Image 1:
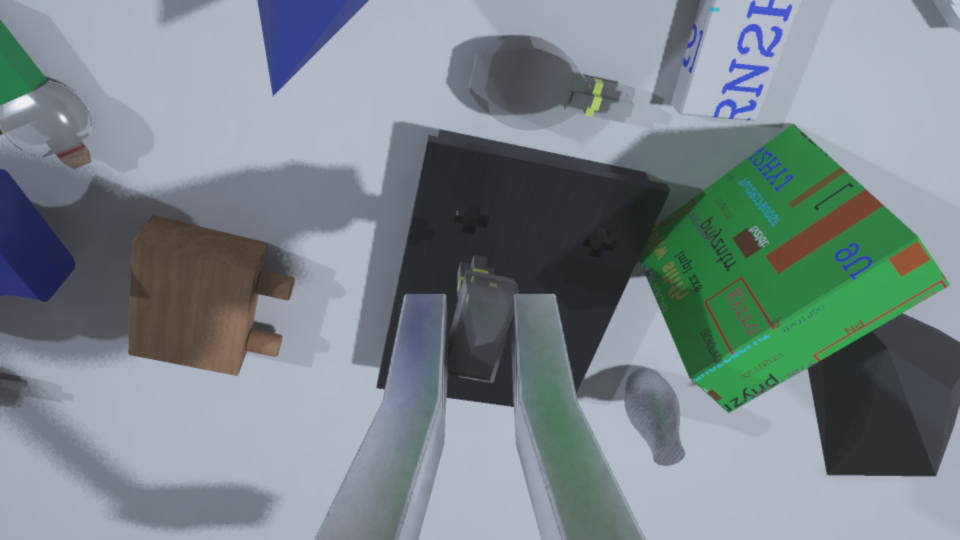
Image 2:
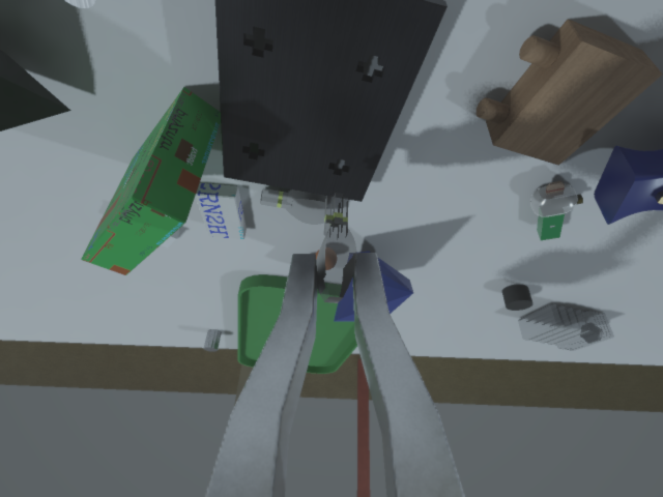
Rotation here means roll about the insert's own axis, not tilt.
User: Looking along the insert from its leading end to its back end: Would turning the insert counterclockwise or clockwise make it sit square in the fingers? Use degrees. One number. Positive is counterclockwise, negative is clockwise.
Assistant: -13.8
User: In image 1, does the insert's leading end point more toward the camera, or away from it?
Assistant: Away
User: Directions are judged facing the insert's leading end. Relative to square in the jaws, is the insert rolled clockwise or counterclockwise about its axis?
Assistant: Counterclockwise
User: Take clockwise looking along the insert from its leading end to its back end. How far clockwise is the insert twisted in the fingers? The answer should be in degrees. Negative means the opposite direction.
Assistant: -13.8
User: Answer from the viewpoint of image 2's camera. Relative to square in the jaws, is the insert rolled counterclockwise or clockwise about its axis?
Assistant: Clockwise
